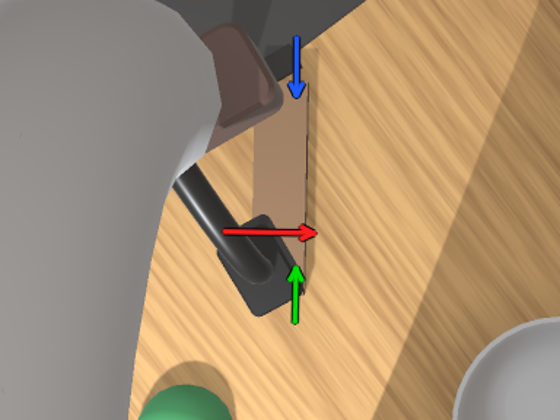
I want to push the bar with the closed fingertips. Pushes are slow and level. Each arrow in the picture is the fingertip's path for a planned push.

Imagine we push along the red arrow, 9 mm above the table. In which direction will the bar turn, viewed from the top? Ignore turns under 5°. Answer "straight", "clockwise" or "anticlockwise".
anticlockwise
